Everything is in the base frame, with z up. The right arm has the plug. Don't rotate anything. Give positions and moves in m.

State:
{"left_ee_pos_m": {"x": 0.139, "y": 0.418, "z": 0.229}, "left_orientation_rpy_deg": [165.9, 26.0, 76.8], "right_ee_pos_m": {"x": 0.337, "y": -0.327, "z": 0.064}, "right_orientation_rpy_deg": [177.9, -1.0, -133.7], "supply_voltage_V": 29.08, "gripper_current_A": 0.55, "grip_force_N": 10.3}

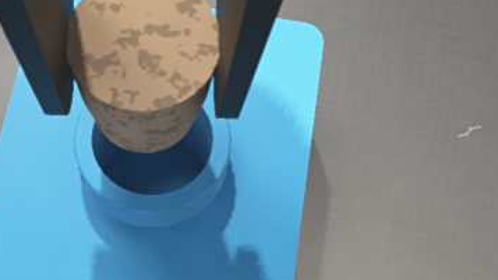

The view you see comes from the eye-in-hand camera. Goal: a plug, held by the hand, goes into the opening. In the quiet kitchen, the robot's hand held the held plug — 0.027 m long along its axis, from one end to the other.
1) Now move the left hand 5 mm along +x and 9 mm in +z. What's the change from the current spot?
{"x": 0.005, "y": 0.000, "z": 0.009}
